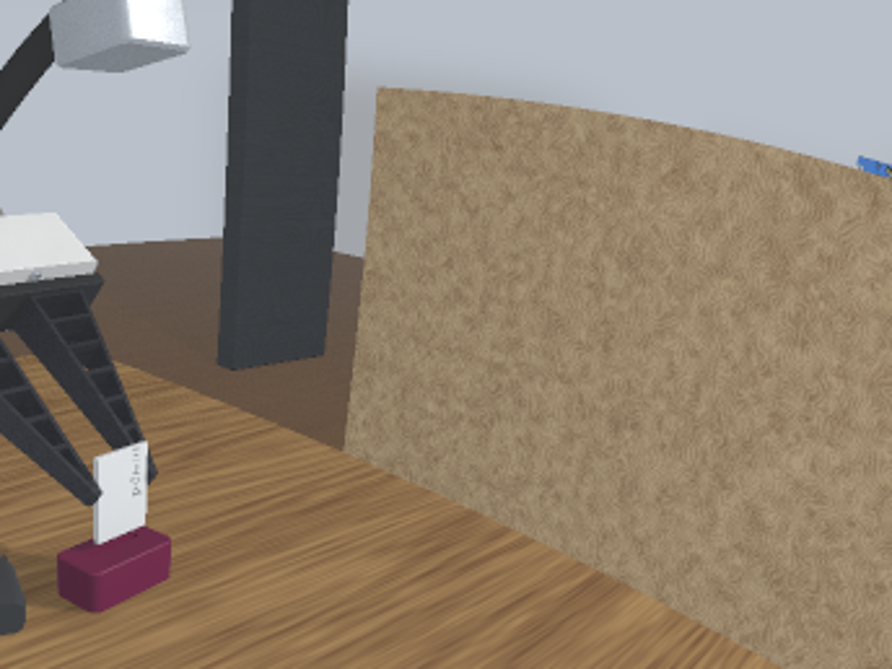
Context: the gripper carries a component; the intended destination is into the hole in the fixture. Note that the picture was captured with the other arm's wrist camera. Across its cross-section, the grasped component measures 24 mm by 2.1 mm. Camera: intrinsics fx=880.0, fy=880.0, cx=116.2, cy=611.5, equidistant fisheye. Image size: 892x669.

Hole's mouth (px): [113, 544]
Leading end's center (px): [120, 533]
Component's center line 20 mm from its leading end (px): [120, 482]
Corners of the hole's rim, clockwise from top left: [86, 554], [134, 533], [139, 535], [90, 556]
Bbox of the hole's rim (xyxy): [86, 533, 139, 556]
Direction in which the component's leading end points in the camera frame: [-0.01, 0.86, 0.51]
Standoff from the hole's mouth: 3 mm
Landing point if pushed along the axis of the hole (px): [120, 541]
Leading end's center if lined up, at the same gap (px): [113, 537]
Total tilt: 1°
